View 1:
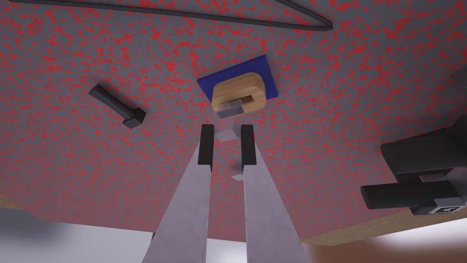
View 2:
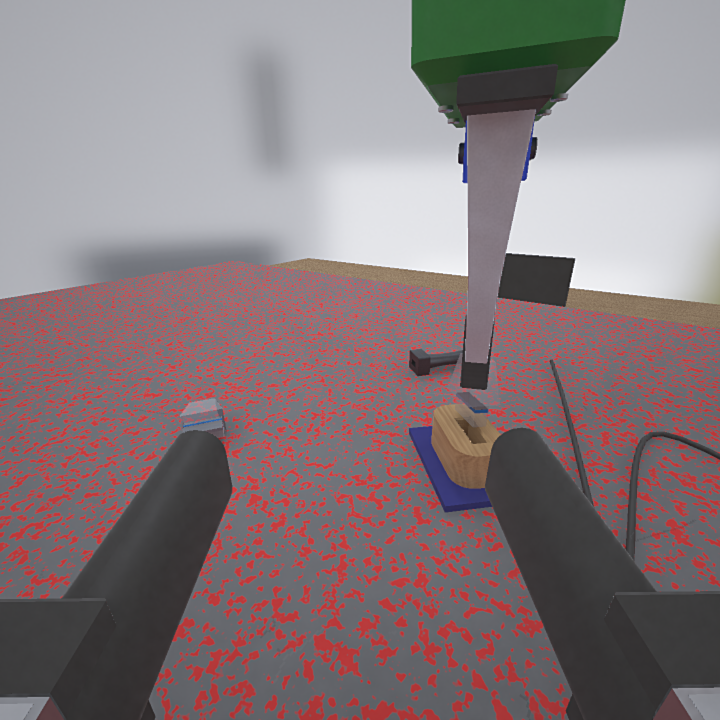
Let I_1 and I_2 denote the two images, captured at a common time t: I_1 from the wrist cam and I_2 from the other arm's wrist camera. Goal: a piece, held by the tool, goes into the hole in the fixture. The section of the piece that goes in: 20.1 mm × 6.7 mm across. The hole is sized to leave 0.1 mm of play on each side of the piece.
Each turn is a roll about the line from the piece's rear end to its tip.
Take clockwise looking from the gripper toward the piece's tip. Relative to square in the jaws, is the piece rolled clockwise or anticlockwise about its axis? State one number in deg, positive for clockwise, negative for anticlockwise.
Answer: -28

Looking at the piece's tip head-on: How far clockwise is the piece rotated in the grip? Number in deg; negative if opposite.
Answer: 28

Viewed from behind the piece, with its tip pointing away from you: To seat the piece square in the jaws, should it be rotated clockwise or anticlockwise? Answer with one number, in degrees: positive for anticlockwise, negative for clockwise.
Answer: -28

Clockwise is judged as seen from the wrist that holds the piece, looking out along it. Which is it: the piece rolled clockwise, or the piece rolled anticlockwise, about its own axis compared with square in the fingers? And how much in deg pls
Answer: 28 degrees anticlockwise
